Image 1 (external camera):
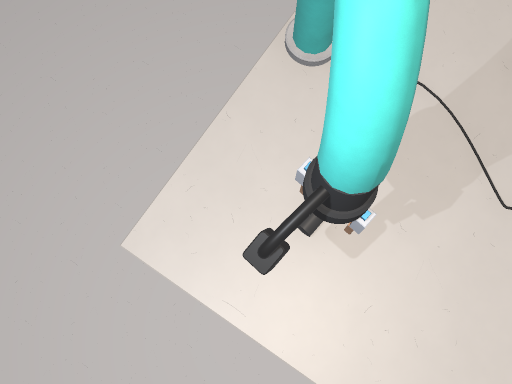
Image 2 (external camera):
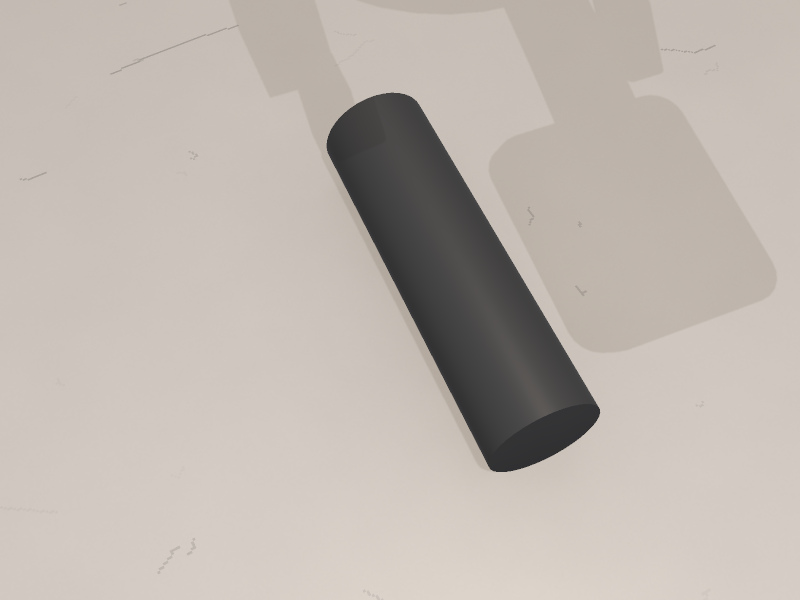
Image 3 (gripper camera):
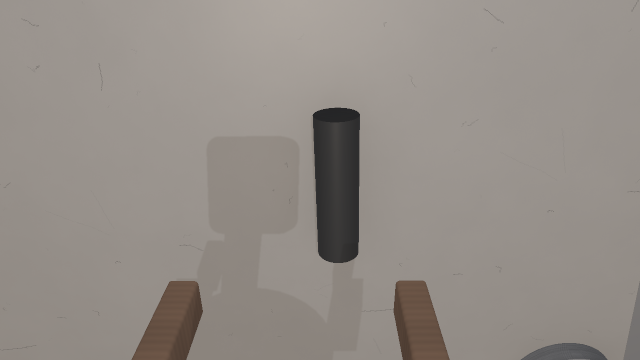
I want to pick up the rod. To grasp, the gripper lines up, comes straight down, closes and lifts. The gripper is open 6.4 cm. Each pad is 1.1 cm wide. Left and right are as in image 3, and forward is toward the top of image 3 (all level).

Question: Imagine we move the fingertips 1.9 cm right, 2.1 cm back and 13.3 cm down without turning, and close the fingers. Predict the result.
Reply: The fingers miss it, and close on air.
